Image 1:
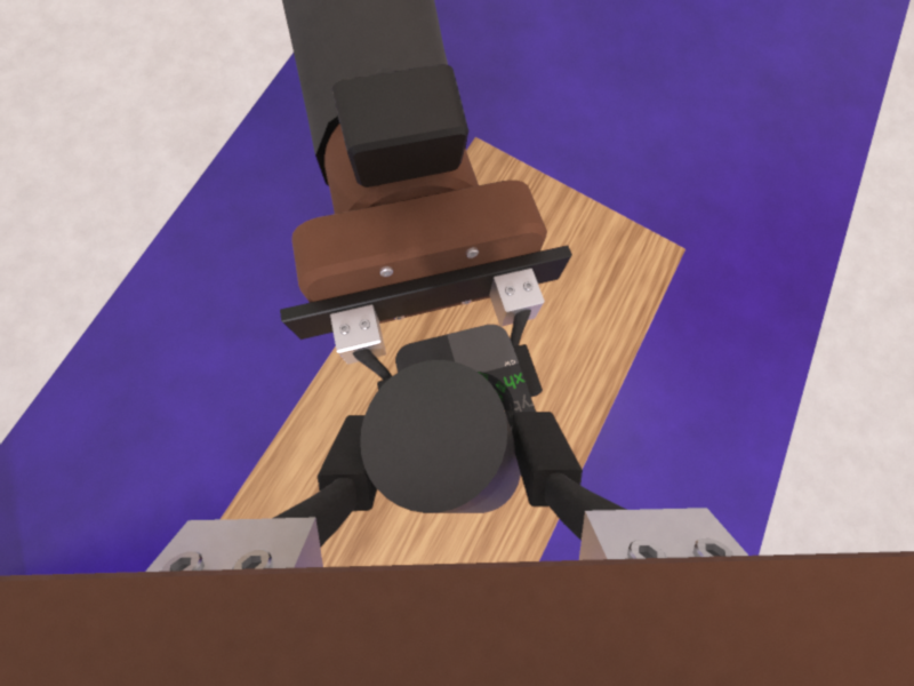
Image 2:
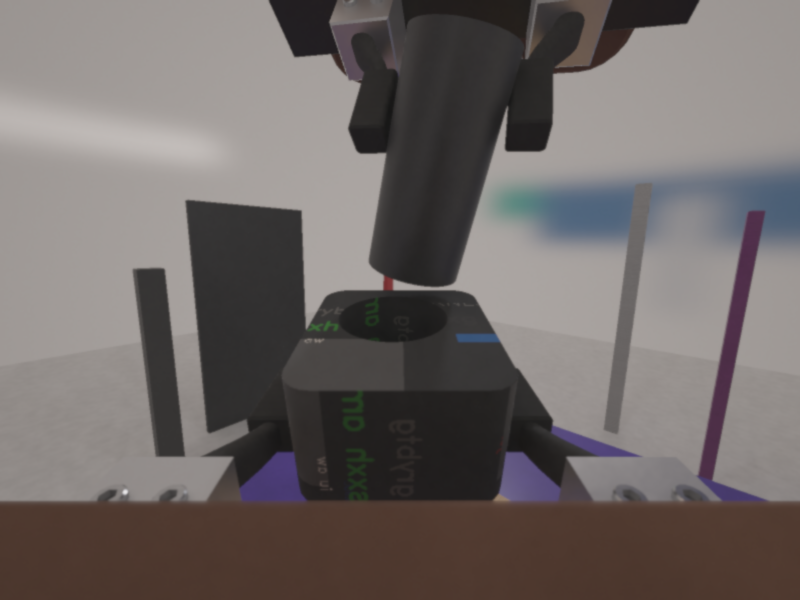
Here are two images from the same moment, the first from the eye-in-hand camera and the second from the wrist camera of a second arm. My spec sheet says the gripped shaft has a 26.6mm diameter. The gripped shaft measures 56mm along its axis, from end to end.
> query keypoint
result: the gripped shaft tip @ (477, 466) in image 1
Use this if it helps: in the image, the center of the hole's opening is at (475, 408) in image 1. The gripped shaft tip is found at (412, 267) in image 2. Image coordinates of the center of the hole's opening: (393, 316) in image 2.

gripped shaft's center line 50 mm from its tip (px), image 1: (439, 436)
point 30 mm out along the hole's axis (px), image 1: (481, 381)
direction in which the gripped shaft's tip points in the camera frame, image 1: [0.19, 0.40, 0.89]
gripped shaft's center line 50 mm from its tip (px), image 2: (458, 69)
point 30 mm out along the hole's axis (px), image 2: (392, 190)
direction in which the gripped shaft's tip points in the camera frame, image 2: [-0.20, 0.89, 0.42]
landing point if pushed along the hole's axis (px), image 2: (412, 290)
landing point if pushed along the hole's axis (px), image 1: (476, 468)
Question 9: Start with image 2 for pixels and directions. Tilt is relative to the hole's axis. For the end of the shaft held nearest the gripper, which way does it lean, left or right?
right
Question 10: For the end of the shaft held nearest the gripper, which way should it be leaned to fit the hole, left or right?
left
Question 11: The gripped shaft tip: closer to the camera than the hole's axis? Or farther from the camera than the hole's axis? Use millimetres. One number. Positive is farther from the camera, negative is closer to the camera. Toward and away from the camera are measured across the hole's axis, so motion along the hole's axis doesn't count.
+19
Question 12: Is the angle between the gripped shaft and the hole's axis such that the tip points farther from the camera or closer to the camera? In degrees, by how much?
farther, 3°
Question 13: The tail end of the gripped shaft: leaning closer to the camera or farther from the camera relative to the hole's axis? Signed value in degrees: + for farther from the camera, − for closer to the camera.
-3
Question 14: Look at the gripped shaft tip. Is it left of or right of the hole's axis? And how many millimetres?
right, 5 mm
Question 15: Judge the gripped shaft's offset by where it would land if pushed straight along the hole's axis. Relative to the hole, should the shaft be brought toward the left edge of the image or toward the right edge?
It should be brought toward the left edge.
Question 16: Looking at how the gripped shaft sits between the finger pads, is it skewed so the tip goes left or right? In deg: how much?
left, 12°
